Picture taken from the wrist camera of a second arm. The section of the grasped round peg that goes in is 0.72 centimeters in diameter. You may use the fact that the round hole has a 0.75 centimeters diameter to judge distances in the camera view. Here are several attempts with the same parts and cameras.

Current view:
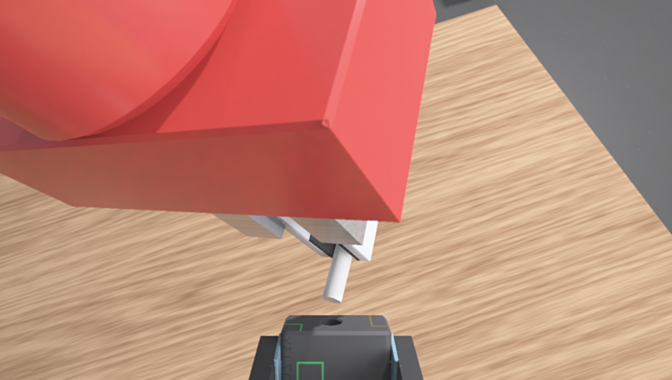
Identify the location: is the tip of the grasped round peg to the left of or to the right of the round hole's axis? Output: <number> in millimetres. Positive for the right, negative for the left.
0.1
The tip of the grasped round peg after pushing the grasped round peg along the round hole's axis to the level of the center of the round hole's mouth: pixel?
(331, 321)

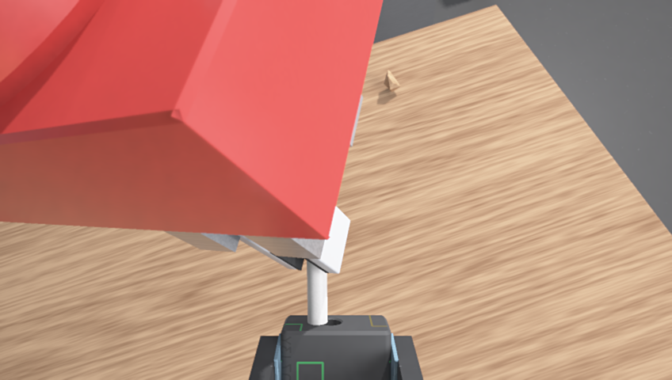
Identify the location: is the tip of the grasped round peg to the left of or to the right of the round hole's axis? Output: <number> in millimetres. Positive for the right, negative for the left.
-5.0
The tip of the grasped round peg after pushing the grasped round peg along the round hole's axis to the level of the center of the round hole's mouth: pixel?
(317, 322)

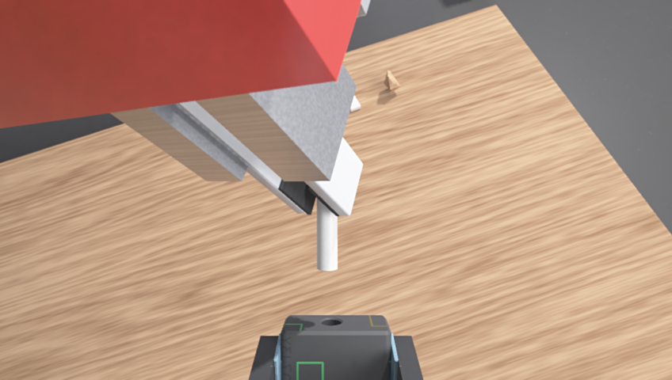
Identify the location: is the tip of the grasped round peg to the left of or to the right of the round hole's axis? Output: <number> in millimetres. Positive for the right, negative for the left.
-1.5
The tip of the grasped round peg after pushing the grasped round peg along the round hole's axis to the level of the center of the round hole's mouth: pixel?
(327, 327)

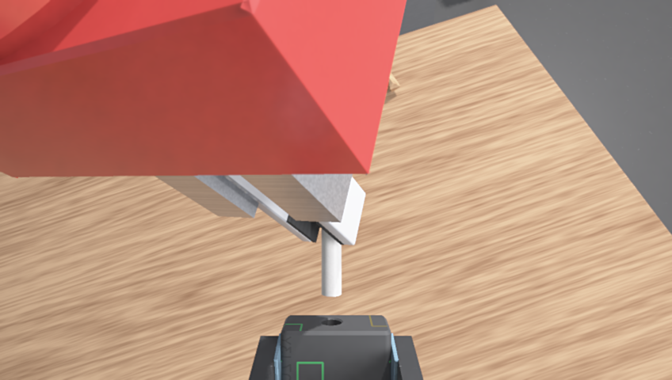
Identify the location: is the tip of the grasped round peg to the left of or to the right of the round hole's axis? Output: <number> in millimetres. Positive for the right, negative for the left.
0.0
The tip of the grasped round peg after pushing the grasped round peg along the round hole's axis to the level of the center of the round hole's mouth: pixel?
(331, 321)

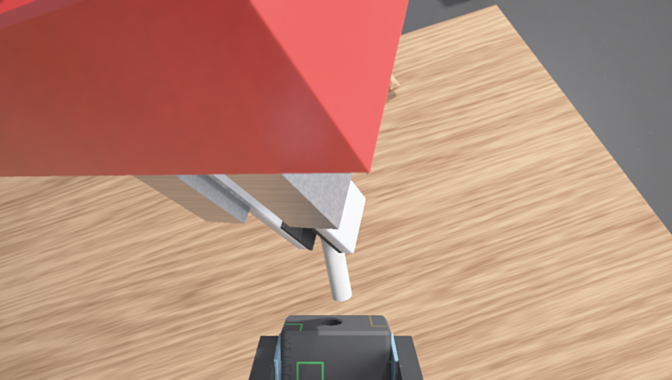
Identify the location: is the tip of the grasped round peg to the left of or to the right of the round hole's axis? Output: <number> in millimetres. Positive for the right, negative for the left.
3.8
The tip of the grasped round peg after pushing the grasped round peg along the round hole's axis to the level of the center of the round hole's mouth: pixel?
(341, 321)

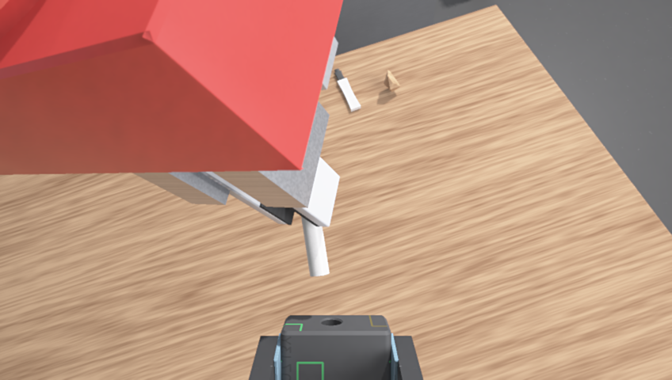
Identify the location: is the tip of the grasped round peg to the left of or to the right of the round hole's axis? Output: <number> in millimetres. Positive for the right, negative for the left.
-4.3
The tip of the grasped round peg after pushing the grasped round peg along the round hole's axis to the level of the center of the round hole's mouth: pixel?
(319, 319)

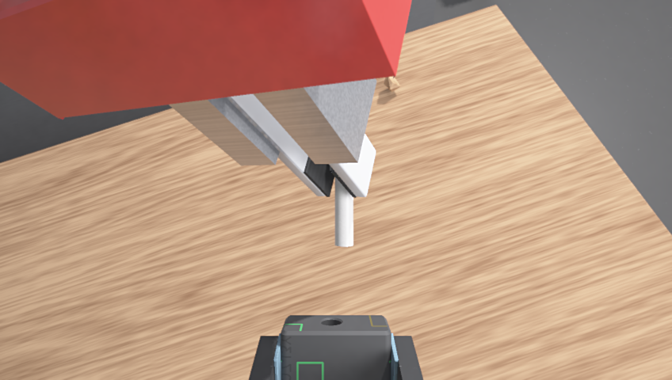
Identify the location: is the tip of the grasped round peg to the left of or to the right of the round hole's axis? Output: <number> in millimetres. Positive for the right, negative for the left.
4.8
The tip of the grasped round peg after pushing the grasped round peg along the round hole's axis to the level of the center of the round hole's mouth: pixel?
(343, 312)

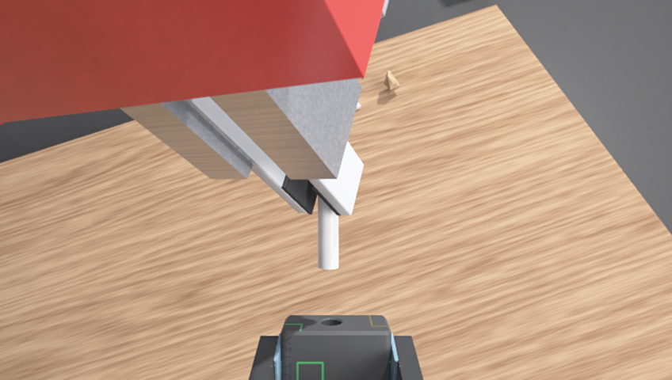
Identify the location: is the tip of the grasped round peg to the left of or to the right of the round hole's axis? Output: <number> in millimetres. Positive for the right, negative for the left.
-1.2
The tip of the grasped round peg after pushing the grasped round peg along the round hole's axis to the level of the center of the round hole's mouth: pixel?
(328, 325)
